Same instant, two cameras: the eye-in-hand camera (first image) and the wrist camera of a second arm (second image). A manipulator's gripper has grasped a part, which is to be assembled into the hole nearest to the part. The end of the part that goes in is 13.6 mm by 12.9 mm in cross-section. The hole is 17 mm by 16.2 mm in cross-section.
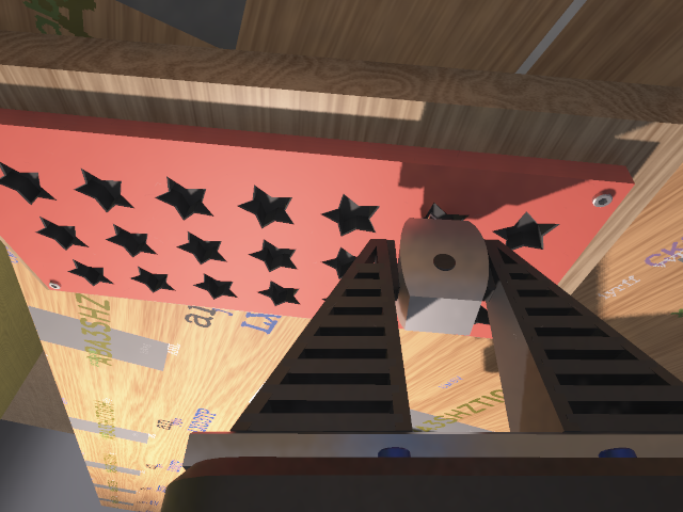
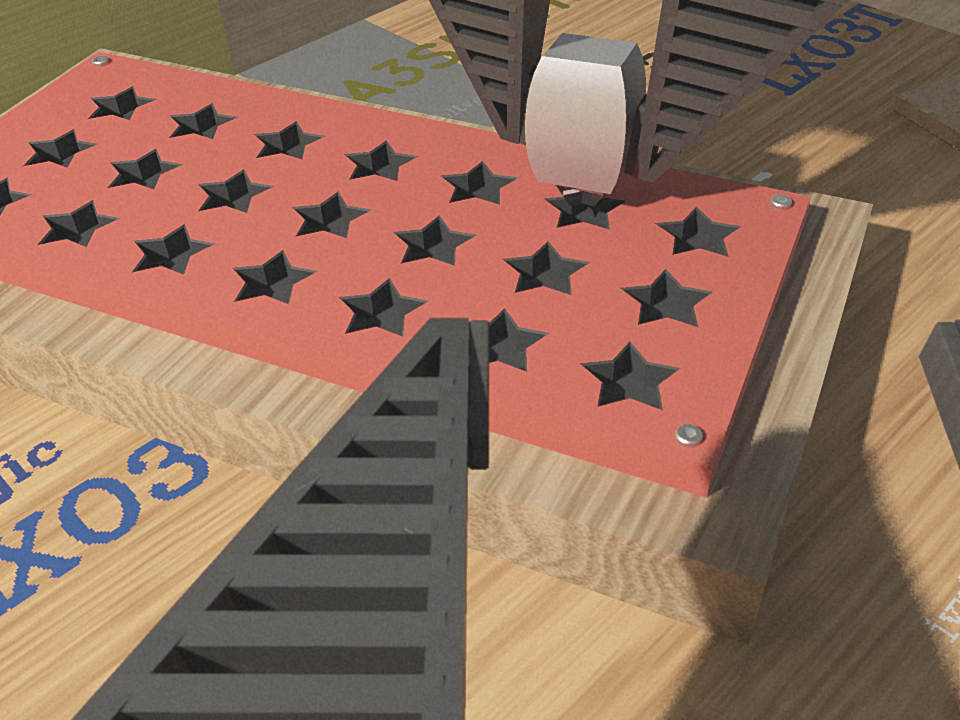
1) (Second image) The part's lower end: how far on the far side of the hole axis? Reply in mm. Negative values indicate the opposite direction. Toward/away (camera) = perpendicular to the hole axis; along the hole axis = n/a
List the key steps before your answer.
The second image: tip at (581, 197), hole at (584, 207)
The first image: tip at (434, 224), hole at (437, 225)
Let g be the gap along the axis, d the offset away from the second image's camera, and s the offset to the right in the second image
s ≈ -0.8 mm
In the second image it looks 2.1 mm out along the axis: 0.82 g + 0.58 d = 2.1
In the first image it looks -0.6 mm out along the axis: 0.72 g - 0.69 d - 0.05 s = -0.6
Solving: g = 1.1 mm, d = 2.1 mm
Answer: 2.1
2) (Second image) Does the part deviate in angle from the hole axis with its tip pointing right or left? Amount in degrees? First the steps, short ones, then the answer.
Tip at (581, 197)
30 mm back along its center line: (589, 66)
If it were straight, that would be at (585, 72)
The difference has a component of 3.0 px right
At about 5.0 px/mm, that's 3.0 / 5.0 = 0.6 mm
Its back end leans asin(0.6 / 30) = 1° that way, so its tip points left
Answer: left, 1 degree
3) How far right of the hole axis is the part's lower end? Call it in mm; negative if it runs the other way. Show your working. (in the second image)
Tip at (581, 197), hole at (584, 207)
Gap along the axis ≈ 1.1 mm
Pushed straight in, it lands at (581, 201)
Its miss has a component of 3.5 px left
Scale that way ≈ 4.55 px/mm
Offset = 3.5 / 4.55 = 0.8 mm
Answer: -0.8
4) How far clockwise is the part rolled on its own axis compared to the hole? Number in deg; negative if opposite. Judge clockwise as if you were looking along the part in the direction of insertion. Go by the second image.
-4
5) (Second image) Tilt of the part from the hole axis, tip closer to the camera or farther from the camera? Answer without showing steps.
closer
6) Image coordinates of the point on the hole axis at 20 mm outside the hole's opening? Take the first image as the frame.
(440, 280)
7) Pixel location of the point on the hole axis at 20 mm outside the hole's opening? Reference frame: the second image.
(587, 127)
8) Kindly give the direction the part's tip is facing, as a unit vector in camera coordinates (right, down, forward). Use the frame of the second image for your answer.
[0.01, 0.78, 0.62]
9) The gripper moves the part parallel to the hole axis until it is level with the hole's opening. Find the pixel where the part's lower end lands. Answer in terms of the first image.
(434, 221)
